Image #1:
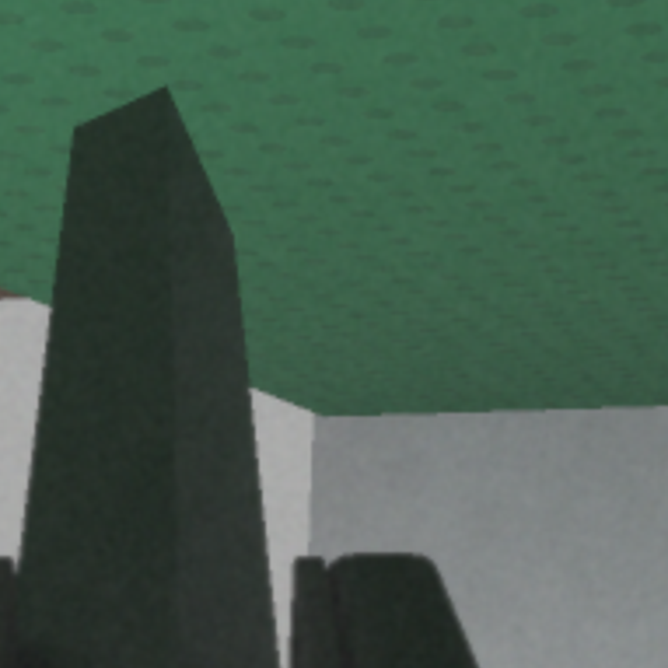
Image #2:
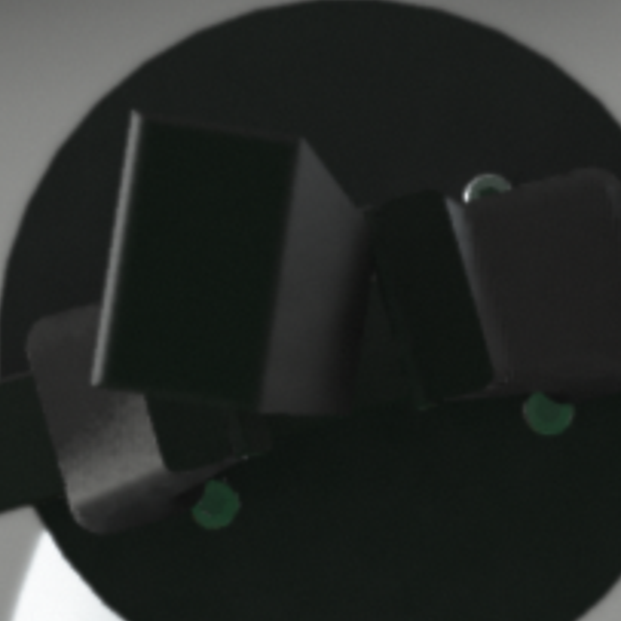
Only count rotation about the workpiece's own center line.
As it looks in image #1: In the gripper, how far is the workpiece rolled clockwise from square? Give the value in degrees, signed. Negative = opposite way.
-24
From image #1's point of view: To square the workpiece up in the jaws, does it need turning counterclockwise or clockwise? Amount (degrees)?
Clockwise, 24 deg
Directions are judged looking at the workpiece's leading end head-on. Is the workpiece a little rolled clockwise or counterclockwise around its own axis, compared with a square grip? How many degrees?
Clockwise, 24 deg
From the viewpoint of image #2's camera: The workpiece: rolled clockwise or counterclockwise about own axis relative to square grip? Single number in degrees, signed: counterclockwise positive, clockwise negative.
-24
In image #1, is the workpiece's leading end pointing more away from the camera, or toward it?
Away
